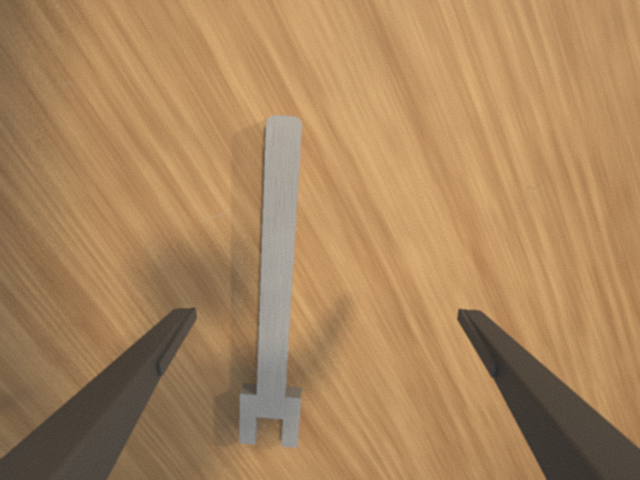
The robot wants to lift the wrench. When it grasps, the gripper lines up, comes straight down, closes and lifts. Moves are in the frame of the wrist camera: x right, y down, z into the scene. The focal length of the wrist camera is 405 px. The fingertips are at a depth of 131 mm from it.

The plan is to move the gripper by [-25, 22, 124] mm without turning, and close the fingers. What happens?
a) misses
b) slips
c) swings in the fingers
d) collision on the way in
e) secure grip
e

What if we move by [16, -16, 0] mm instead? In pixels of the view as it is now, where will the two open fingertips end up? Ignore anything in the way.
[245, 263] and [506, 264]

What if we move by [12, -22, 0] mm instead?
[234, 243] and [495, 244]

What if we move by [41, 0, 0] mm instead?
[322, 312] and [583, 313]

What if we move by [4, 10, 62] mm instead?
[245, 309] and [421, 309]
